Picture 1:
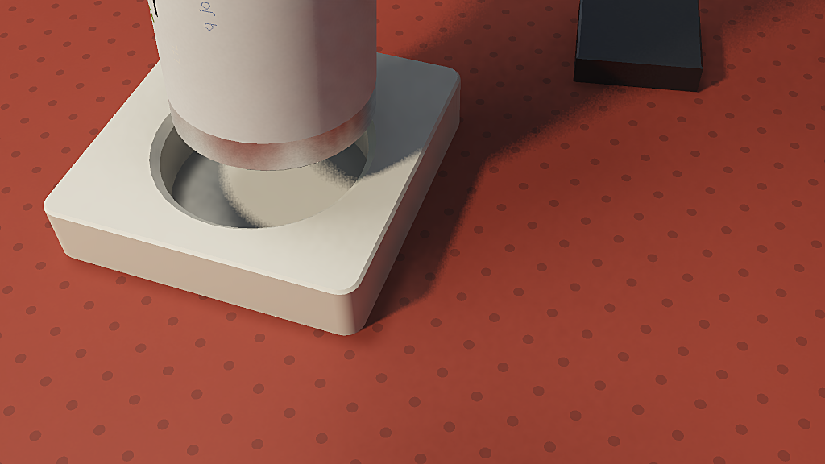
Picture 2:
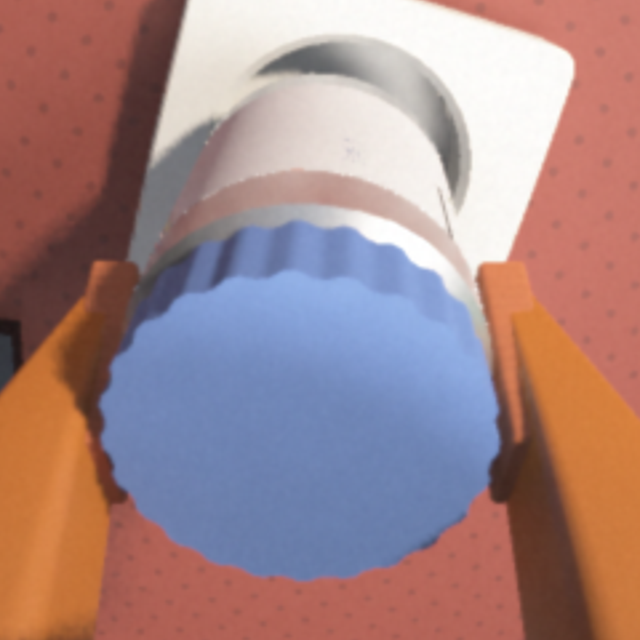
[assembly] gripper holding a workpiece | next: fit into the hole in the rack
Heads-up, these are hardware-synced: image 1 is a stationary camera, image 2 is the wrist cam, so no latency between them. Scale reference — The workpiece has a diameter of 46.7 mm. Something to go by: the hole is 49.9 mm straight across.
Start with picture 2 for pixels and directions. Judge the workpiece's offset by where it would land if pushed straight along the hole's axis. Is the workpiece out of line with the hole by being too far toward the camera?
No
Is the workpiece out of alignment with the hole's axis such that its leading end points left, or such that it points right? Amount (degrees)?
Right, 2.9 degrees
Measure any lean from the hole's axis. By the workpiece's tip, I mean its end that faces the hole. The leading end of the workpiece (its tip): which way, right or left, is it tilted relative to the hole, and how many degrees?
Right, 2.9°
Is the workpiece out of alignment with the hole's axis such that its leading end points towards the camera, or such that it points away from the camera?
Towards
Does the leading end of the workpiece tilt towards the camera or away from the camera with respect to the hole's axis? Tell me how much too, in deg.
Towards, 3.2 degrees
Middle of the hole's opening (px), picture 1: [263, 143]
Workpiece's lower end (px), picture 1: [275, 108]
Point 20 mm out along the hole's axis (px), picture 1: [250, 78]
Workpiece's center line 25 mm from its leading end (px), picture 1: [266, 15]
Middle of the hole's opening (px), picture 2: [338, 167]
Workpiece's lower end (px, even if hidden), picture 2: [320, 191]
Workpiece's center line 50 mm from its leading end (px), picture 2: [307, 330]
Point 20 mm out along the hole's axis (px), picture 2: [342, 200]
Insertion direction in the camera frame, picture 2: [-0.01, -0.32, 0.95]
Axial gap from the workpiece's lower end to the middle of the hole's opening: 9.7 mm
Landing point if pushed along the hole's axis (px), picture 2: [319, 175]
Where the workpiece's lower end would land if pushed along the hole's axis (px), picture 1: [280, 139]
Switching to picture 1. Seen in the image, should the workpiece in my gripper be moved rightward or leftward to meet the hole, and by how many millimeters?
Leftward, 4.2 mm
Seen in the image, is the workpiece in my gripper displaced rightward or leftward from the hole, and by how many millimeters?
Rightward, 4.2 mm
